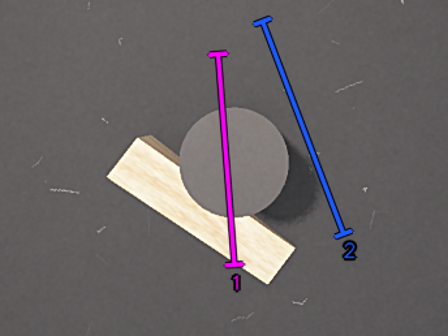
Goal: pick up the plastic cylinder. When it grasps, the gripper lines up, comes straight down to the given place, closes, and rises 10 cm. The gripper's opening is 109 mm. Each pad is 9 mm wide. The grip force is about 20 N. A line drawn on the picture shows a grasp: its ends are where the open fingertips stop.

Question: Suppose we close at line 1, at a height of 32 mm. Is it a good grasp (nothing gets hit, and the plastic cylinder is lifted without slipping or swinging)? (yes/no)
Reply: yes
